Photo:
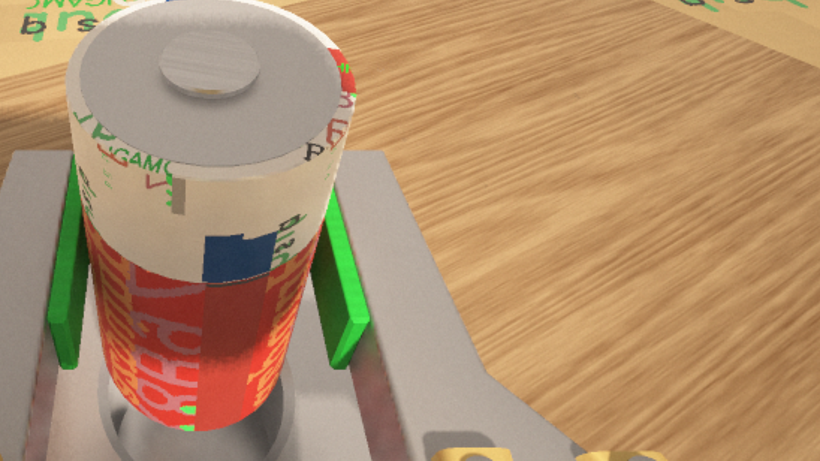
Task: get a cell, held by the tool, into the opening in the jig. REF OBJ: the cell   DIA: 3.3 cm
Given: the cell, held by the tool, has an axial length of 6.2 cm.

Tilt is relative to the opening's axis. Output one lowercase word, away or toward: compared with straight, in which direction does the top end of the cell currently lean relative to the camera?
toward
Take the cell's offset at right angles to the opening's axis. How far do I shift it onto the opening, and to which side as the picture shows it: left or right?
0.8 mm to the right
